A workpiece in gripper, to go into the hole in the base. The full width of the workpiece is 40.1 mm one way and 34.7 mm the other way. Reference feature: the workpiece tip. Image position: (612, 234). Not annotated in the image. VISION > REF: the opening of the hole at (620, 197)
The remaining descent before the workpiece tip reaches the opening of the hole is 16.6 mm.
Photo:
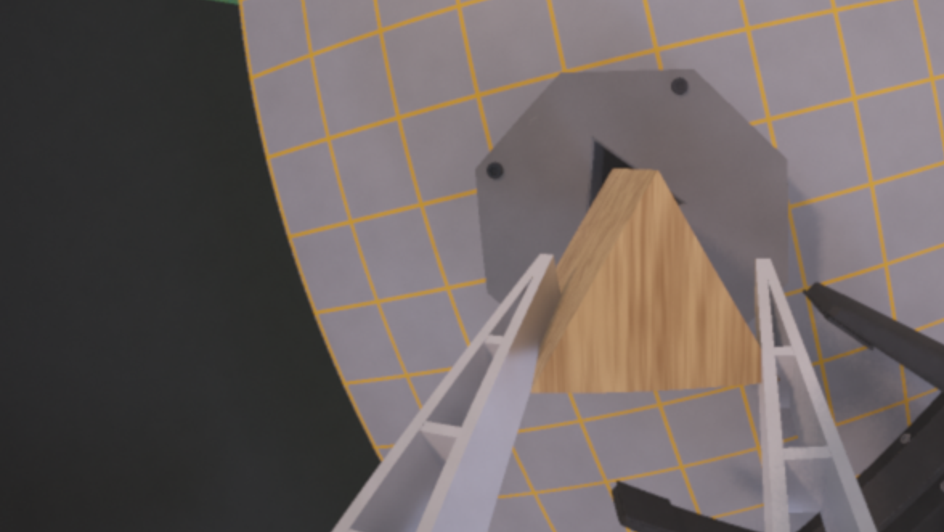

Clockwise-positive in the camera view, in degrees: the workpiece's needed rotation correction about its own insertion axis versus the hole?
-26°
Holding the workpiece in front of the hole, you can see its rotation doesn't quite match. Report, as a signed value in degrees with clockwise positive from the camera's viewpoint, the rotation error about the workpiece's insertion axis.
+26 degrees
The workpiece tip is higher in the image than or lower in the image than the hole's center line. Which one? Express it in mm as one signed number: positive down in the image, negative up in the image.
10
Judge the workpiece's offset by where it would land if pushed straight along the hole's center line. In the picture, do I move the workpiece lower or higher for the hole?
Move it higher in the picture.
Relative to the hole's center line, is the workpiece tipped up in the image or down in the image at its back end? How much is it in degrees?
up, 8°
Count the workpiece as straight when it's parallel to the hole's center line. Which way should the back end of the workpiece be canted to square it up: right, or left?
It should be canted left.
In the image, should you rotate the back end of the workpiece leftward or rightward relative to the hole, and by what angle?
Leftward, 7°
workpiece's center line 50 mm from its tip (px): (623, 255)
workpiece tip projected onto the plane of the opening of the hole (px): (615, 223)
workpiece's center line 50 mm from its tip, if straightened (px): (600, 281)
